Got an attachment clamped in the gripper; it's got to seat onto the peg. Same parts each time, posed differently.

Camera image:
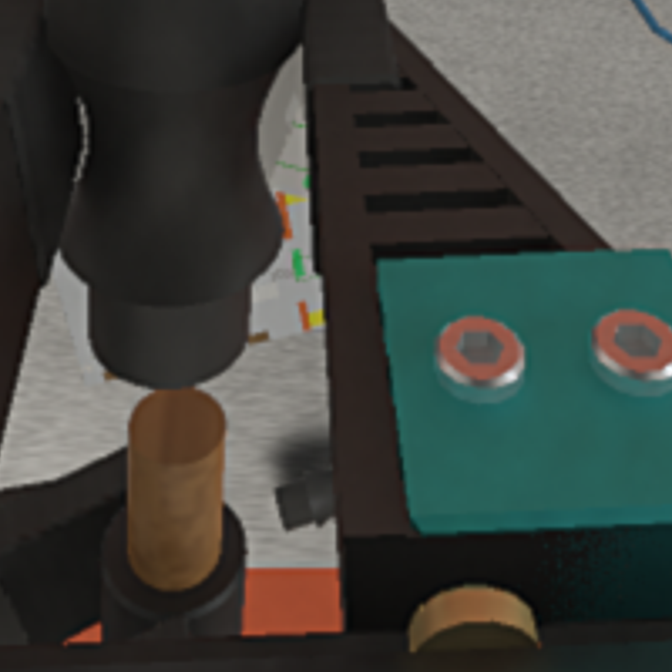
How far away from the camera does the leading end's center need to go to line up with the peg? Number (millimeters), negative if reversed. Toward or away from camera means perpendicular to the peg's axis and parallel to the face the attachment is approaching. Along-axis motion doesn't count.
1.5
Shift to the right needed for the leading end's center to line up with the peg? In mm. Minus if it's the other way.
1.1
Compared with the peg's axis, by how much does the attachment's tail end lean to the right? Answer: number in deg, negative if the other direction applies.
0

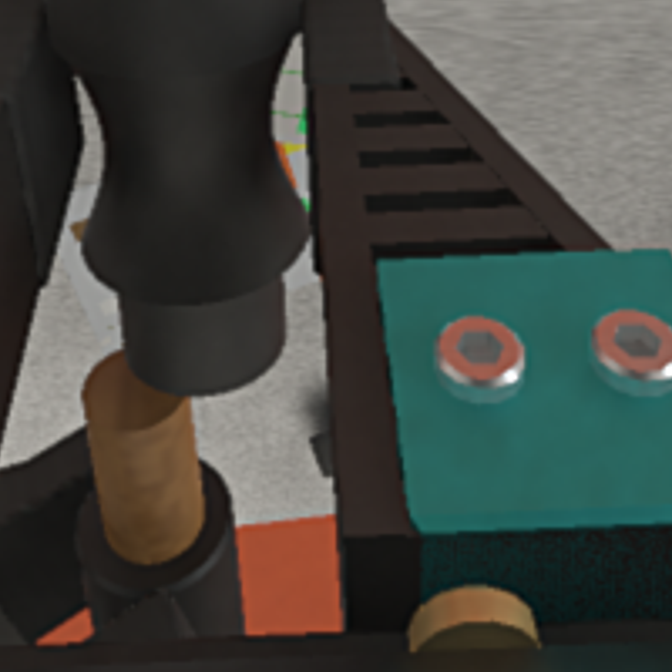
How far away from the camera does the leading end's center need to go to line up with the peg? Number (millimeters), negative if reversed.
-1.5
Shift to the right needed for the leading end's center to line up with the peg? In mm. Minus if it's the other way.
-8.0
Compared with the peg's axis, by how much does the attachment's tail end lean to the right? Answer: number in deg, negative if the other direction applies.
1

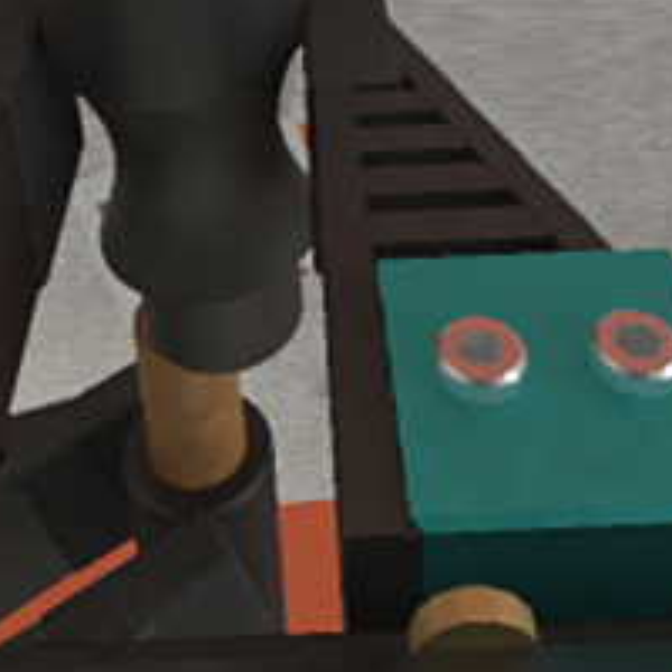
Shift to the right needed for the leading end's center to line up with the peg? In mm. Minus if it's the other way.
-4.8
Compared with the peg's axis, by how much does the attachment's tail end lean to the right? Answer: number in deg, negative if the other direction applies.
-3

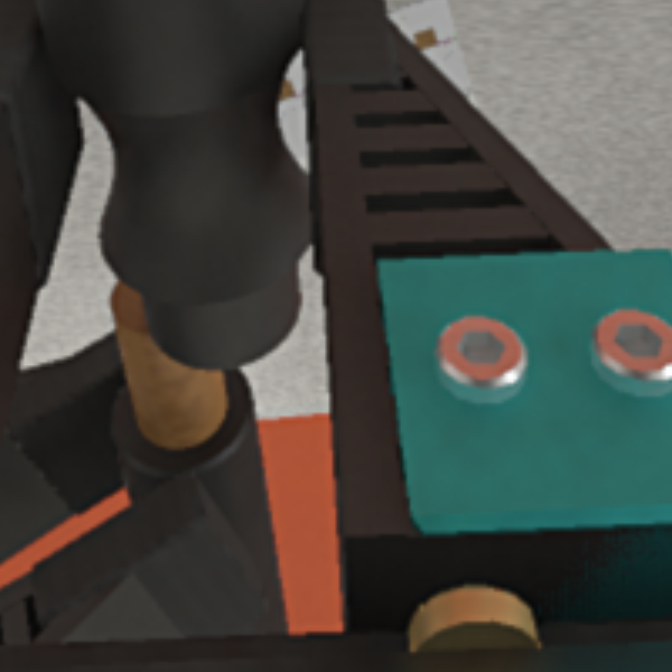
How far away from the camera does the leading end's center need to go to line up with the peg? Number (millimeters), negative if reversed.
5.3
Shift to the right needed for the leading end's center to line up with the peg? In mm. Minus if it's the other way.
-7.0
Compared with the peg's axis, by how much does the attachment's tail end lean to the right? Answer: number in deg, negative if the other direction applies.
0

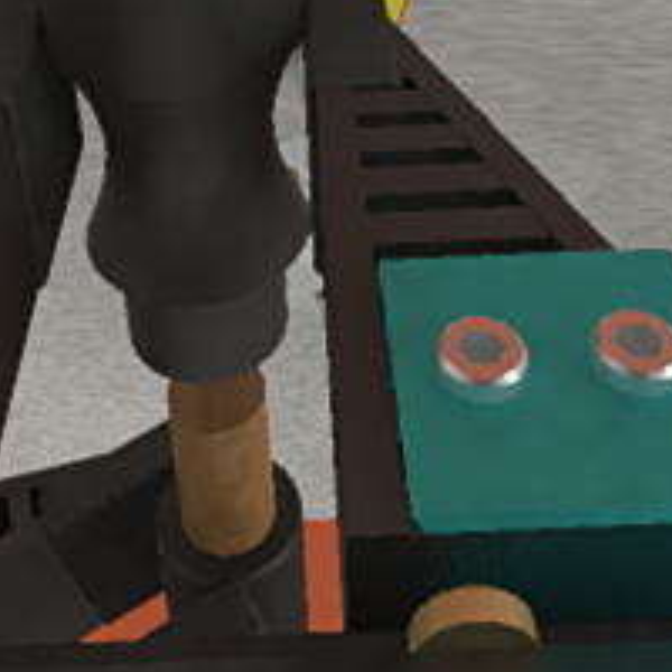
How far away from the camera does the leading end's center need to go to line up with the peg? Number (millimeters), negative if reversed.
0.0
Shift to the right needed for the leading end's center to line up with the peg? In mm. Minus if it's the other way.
0.0
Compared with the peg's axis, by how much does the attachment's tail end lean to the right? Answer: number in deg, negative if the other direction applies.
0

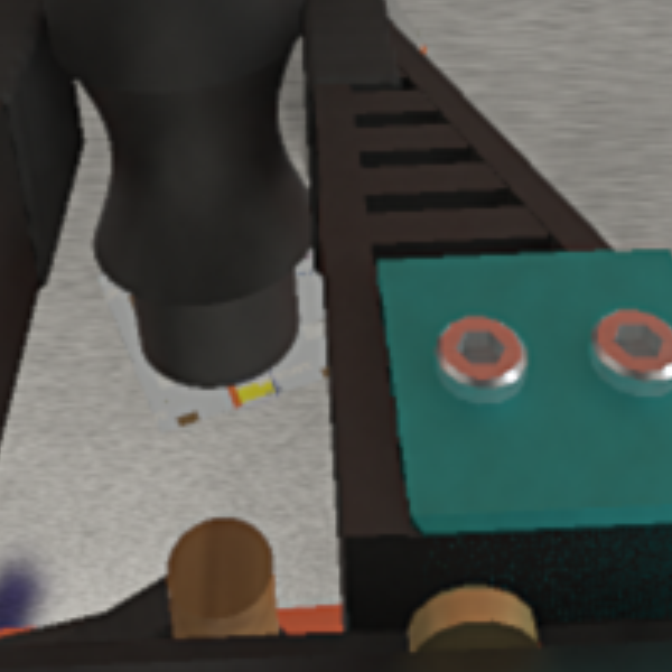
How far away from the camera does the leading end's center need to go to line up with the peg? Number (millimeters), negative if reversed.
-12.4
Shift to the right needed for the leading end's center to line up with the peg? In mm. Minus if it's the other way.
-2.4
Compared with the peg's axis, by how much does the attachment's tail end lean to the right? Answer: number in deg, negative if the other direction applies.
-2

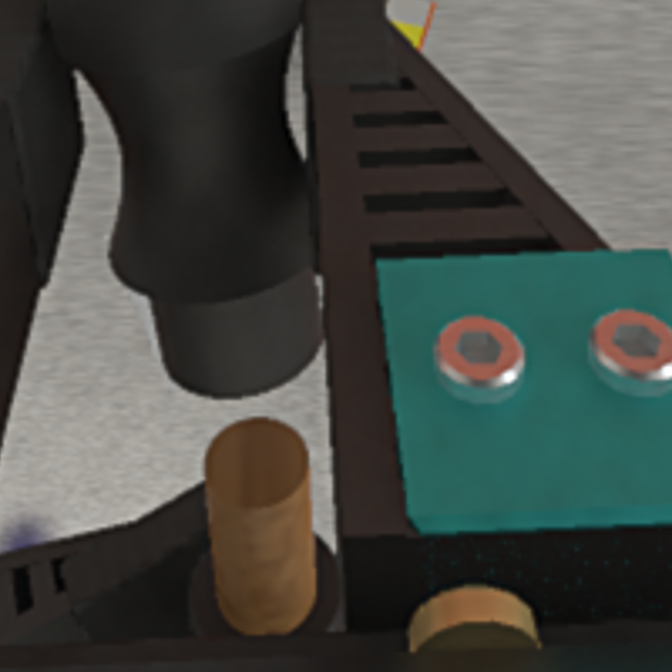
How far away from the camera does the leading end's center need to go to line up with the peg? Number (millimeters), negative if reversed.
-4.5
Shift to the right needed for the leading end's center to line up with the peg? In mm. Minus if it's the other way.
0.3
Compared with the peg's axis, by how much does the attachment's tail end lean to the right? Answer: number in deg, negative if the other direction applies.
-5
